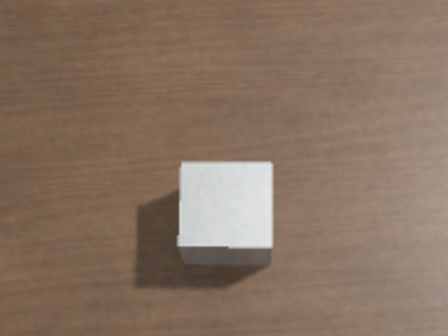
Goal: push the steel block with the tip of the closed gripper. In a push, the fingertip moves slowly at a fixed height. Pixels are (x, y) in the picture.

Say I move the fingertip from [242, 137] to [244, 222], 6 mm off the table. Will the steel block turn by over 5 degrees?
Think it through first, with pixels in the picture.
In the picture, it goes mostly down.
The center of mass is at [227, 215]. Projected to the push's height, it's at [227, 221].
The push's line passes right of the center of mass.
Pushing down, right of the center of mass, turns it clockwise.
Answer: Yes
